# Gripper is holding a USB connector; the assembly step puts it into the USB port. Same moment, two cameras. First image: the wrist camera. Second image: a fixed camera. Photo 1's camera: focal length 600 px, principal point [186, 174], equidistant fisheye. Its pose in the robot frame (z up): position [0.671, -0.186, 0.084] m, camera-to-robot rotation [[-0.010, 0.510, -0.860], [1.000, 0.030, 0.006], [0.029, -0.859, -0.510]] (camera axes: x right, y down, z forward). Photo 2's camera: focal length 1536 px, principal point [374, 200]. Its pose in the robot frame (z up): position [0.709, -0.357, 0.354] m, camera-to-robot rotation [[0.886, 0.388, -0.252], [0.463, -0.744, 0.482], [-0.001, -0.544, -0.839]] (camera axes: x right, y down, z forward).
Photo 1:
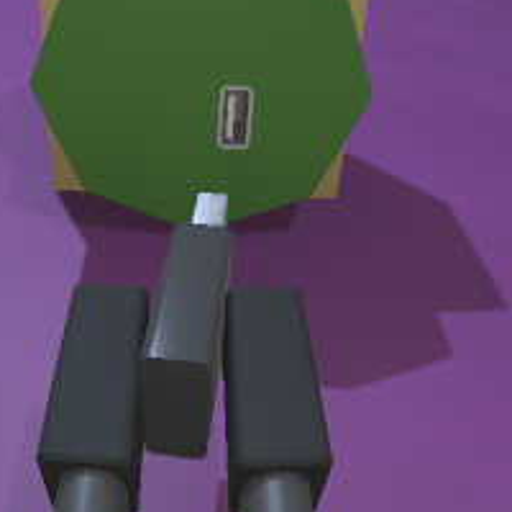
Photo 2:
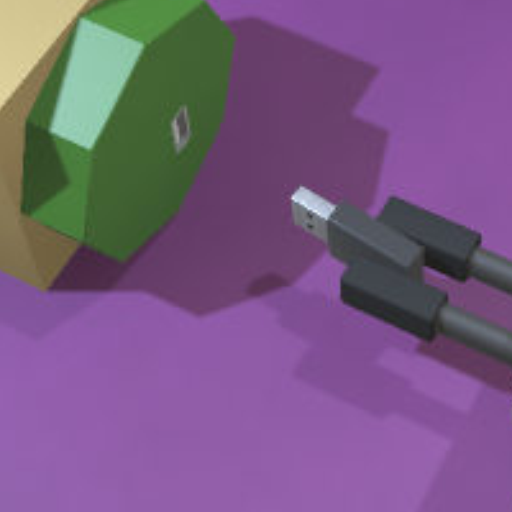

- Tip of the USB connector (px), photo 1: [212, 225]
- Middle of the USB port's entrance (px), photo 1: [235, 118]
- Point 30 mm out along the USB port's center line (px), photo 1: [246, 196]
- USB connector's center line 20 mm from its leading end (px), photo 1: [194, 314]
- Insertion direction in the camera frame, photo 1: [0.01, -0.51, 0.86]
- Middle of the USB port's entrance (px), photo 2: [181, 129]
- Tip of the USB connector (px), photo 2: [297, 204]
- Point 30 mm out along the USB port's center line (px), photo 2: [282, 174]
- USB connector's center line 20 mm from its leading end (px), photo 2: [362, 243]
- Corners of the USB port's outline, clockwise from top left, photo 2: [183, 107], [188, 136], [178, 151], [173, 122]
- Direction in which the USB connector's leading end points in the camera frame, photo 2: [-0.82, -0.48, 0.32]
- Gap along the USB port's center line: 37.5 mm
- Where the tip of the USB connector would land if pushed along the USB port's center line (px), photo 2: [169, 147]
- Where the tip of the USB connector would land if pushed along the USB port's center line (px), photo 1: [207, 120]
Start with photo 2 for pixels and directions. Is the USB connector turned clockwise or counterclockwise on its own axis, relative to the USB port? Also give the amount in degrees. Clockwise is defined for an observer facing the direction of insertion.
Counterclockwise, 1.0 degrees
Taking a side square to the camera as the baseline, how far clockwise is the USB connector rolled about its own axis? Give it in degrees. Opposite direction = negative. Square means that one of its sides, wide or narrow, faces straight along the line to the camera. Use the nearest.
25.1
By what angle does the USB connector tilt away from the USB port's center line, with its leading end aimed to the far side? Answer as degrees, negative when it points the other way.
4.0
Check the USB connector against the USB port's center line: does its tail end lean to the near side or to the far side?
Near side
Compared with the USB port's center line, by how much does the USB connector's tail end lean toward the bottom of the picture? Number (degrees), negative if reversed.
6.6
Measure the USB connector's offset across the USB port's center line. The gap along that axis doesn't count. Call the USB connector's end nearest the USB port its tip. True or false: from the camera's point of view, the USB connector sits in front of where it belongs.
True
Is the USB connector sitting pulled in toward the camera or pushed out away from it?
Pulled in toward the camera, 2.2 mm.
